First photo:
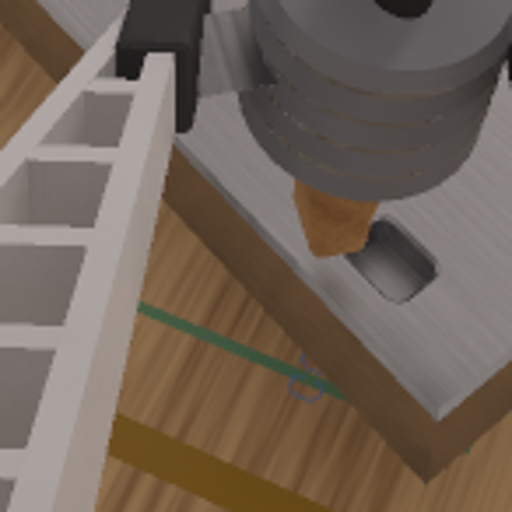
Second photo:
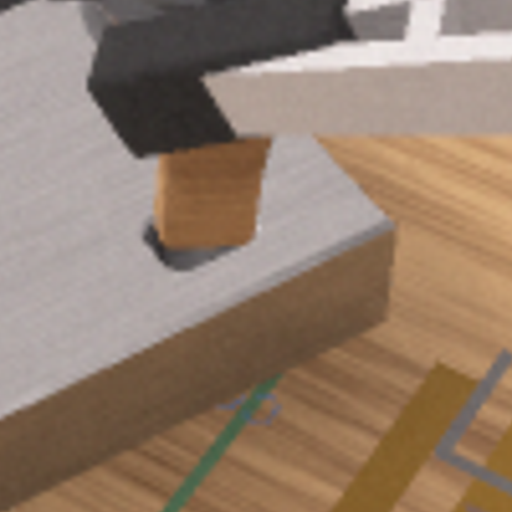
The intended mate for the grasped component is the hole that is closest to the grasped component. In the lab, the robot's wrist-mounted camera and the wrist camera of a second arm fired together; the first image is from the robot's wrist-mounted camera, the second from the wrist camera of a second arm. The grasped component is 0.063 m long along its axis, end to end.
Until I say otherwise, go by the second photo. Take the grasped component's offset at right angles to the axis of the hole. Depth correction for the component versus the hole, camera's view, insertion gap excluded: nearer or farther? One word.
farther

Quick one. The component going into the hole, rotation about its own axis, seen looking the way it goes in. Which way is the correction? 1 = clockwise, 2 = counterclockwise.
2
